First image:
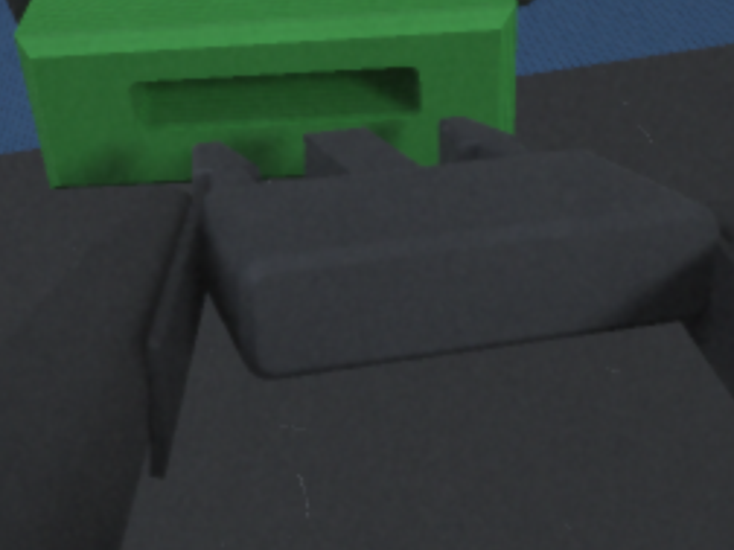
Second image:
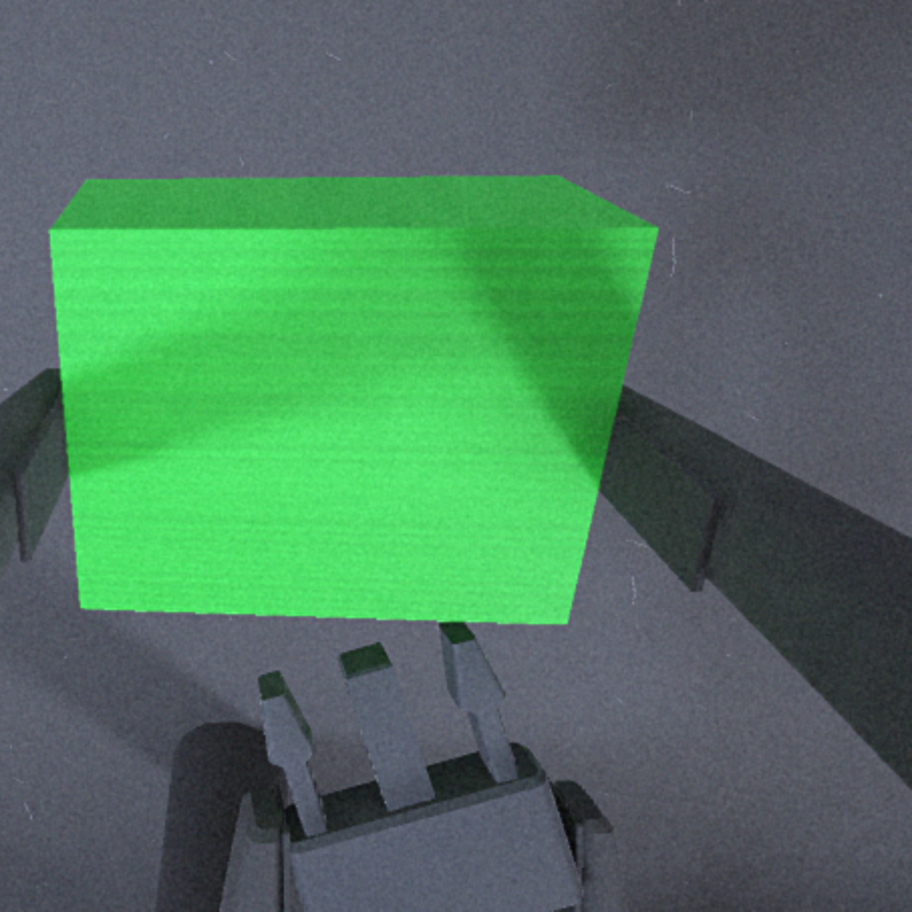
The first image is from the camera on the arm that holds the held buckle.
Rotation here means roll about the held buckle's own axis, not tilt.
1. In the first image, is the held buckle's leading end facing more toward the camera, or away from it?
away

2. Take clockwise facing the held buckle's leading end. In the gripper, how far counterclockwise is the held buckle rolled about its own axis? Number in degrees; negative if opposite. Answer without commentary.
-3
